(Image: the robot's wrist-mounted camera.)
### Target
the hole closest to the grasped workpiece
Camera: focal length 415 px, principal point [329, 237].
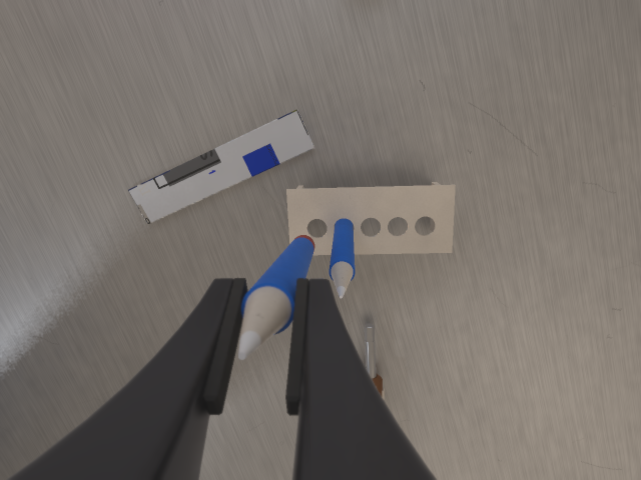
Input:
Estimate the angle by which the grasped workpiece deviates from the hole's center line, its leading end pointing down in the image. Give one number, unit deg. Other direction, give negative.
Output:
10.6
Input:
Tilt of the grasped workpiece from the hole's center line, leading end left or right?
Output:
Left
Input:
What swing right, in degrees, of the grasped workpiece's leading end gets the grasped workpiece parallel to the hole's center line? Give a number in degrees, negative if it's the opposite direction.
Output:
2.4
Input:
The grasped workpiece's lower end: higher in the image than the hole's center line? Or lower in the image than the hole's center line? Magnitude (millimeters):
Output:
Higher, 3.7 mm
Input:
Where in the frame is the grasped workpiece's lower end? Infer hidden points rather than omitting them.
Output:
[303, 246]
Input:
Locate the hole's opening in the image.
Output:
[317, 228]
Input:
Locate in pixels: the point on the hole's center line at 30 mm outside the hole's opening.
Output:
[312, 245]
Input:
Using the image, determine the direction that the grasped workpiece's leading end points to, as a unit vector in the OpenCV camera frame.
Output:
[0.00, -0.09, 1.00]
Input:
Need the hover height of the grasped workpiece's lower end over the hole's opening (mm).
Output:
43.1 mm
